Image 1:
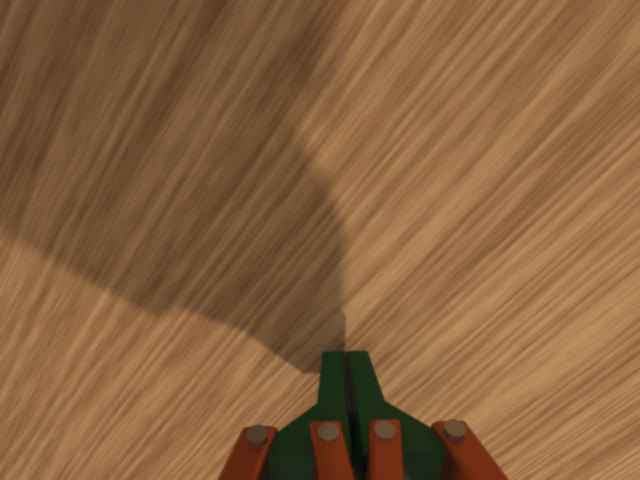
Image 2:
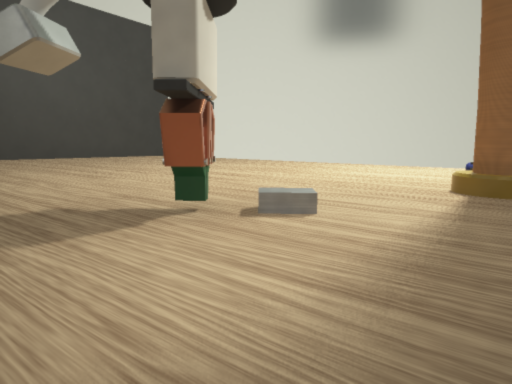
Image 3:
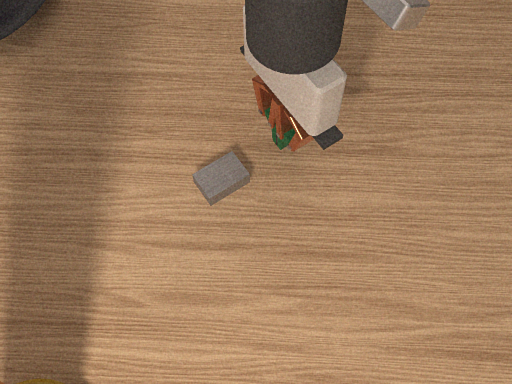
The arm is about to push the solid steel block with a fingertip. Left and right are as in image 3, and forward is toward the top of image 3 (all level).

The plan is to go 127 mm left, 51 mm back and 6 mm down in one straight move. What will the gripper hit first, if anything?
The solid steel block
